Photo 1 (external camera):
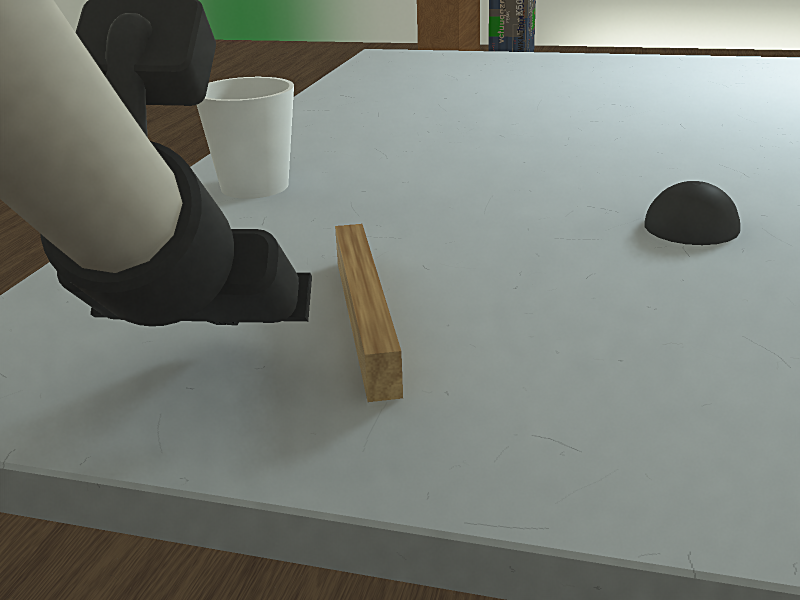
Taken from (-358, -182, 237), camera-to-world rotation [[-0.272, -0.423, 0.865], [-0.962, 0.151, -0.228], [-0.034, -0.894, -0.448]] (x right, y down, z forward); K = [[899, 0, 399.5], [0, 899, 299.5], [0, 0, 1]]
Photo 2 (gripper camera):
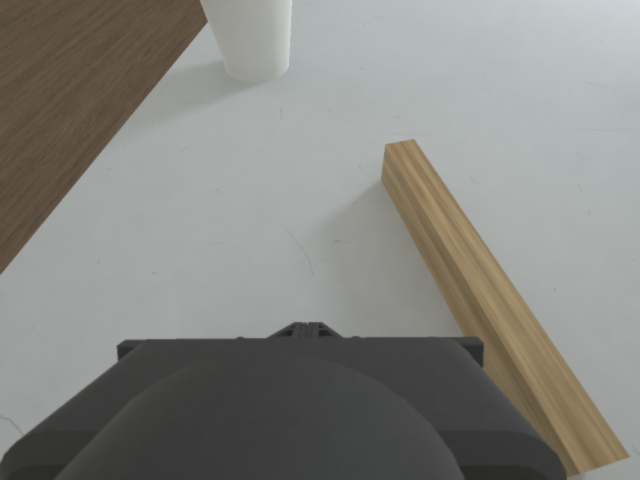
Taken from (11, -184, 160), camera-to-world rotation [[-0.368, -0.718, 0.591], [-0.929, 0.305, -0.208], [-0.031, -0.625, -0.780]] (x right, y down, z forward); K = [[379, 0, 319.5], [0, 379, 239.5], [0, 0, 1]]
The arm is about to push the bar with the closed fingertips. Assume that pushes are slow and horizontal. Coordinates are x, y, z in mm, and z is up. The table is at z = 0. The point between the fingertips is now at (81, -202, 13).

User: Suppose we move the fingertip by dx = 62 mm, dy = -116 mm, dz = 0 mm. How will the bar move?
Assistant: It slides, and turns clockwise by about 25° (seen from above).
